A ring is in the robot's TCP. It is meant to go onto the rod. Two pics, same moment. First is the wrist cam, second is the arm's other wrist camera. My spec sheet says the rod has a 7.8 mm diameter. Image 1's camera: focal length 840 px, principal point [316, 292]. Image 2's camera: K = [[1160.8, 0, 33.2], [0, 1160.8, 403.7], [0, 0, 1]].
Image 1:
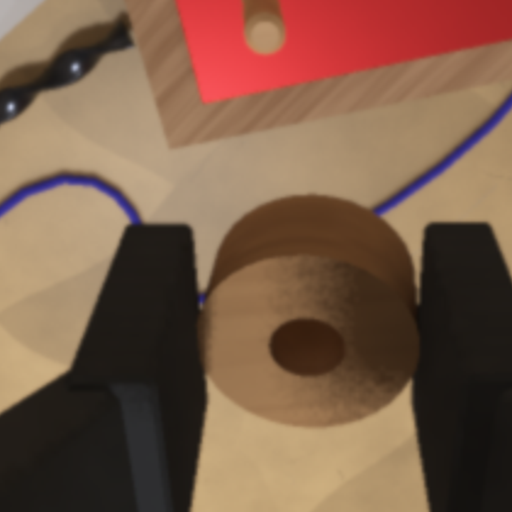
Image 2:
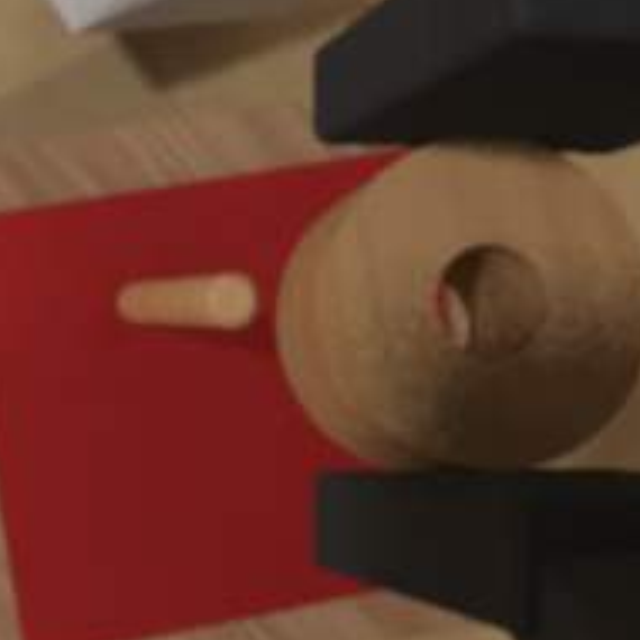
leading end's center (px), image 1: [314, 281]
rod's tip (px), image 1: [265, 35]
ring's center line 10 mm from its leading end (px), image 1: [308, 333]
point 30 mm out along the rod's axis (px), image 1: [273, 91]
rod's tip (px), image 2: [235, 300]
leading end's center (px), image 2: [419, 325]
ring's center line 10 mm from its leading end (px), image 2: [476, 306]
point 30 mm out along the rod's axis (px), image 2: [313, 299]
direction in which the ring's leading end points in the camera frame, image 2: [-0.09, 0.07, 0.99]
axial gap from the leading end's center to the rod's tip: 73.4 mm
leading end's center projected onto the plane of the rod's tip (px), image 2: [181, 317]
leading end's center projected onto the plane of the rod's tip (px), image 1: [280, 77]
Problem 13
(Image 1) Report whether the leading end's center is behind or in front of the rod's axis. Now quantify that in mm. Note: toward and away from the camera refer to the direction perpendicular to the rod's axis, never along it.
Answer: 8.3 mm behind
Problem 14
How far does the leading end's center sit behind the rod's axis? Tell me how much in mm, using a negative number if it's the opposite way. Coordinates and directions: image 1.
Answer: 8.3
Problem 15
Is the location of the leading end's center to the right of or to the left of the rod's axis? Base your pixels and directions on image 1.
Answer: right
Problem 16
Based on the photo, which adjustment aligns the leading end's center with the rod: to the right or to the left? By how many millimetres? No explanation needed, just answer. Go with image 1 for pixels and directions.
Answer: 1.5 mm left
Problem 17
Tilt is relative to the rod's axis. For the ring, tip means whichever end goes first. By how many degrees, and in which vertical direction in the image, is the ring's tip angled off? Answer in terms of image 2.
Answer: 9° down
